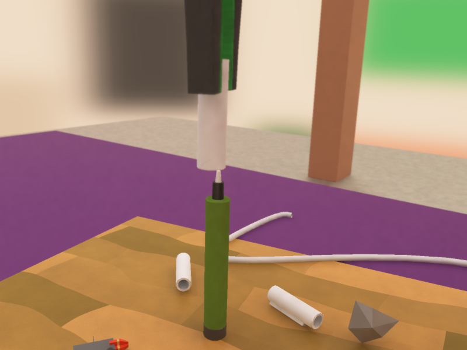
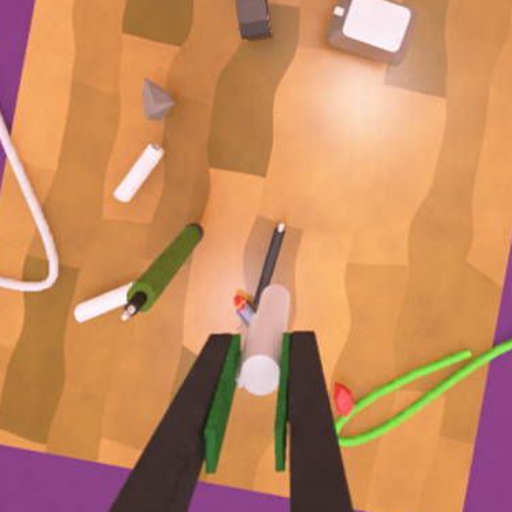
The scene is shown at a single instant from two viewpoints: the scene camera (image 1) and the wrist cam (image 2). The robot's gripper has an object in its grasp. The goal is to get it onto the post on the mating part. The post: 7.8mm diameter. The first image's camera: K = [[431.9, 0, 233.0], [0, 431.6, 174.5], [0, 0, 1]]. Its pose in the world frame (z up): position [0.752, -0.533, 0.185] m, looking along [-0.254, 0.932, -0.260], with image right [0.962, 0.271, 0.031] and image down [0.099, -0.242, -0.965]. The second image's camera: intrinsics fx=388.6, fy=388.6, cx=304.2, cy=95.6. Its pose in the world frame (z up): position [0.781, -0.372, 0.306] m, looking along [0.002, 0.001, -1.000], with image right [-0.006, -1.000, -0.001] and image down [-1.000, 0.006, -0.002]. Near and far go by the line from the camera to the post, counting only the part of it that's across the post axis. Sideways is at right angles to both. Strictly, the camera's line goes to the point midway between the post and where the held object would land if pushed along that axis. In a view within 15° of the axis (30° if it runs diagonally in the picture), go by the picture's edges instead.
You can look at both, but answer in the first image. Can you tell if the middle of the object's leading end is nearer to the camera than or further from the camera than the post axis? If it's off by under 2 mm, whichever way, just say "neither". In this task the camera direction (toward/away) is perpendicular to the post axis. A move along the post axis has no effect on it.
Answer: nearer

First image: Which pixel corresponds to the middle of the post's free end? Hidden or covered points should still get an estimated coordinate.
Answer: x=218, y=170

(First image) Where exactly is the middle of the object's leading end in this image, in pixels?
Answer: x=211, y=167

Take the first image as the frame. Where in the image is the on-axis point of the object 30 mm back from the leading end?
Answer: x=213, y=98

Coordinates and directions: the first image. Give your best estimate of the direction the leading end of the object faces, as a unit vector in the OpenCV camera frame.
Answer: [-0.04, 0.97, 0.23]

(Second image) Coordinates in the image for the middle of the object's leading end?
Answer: x=275, y=298

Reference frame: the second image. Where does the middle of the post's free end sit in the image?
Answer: x=124, y=317

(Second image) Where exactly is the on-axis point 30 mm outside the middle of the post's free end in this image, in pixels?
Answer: x=90, y=359

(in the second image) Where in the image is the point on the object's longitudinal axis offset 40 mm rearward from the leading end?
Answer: x=263, y=362

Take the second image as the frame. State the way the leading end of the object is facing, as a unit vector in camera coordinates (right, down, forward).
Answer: [0.03, 0.00, 1.00]

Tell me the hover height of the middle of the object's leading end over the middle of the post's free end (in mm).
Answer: 21.5 mm

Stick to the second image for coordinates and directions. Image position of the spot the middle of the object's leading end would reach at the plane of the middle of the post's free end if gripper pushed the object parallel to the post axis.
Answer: x=279, y=275

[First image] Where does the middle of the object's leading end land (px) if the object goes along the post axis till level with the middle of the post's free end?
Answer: x=210, y=213
